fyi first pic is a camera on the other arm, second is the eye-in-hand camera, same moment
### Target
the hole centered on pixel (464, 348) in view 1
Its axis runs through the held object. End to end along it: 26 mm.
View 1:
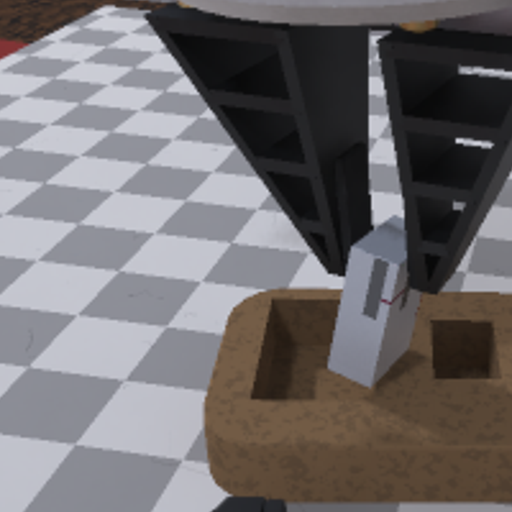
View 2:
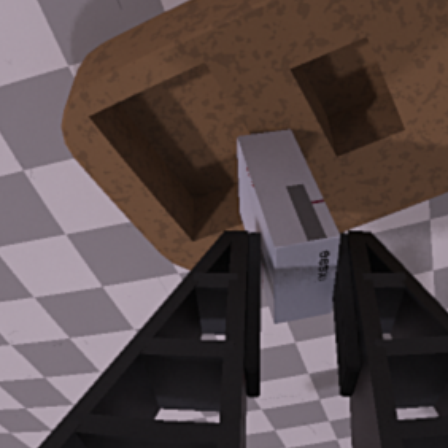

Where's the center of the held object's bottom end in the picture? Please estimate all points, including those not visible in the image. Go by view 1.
[369, 358]

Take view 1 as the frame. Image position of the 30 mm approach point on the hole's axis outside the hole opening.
[474, 212]

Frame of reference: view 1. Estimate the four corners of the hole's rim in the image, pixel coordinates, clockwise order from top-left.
[430, 319], [492, 321], [501, 379], [433, 378]

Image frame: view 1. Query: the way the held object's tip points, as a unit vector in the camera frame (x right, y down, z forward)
[-0.25, 0.82, 0.52]

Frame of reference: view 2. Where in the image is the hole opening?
[351, 101]

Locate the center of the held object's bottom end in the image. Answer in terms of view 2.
[264, 172]

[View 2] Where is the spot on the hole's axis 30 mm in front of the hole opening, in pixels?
[391, 238]

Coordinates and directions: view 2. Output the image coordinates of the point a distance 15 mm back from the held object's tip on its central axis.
[285, 230]

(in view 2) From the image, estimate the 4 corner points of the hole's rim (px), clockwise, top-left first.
[289, 69], [366, 36], [405, 129], [336, 157]

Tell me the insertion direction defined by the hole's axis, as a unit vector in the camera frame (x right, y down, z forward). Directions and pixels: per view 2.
[-0.09, -0.61, 0.79]

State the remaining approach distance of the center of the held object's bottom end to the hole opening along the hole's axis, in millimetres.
1 mm

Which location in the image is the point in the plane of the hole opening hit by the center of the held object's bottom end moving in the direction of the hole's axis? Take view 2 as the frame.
[263, 166]

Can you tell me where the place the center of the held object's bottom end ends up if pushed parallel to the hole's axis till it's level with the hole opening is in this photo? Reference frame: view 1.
[369, 364]

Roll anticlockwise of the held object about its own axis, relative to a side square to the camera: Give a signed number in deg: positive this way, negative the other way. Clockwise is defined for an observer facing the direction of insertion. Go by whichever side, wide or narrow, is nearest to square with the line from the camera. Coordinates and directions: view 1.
-20

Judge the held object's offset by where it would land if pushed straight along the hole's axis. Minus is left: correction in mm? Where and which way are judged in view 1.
19 mm

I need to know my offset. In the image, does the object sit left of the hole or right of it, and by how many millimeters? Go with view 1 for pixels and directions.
Left of it, 19 mm

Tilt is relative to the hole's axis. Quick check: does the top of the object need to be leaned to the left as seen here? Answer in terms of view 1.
Yes.

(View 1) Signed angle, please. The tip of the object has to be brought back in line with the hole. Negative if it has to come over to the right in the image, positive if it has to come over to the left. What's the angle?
-10°

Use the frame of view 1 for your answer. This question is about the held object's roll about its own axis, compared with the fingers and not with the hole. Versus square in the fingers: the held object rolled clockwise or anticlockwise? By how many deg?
1 degree anticlockwise

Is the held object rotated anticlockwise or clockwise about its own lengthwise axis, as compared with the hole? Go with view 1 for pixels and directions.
clockwise

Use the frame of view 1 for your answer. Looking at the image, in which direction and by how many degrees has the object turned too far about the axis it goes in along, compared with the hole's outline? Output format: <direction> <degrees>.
clockwise 26

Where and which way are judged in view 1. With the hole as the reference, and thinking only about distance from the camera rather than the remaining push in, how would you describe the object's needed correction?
Further from the camera
